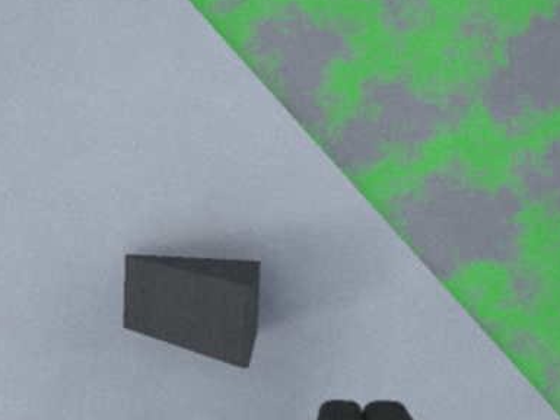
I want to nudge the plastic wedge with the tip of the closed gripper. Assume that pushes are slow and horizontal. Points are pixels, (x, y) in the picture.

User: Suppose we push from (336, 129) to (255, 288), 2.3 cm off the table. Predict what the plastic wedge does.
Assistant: It slides, and turns clockwise by about 15° (seen from above).
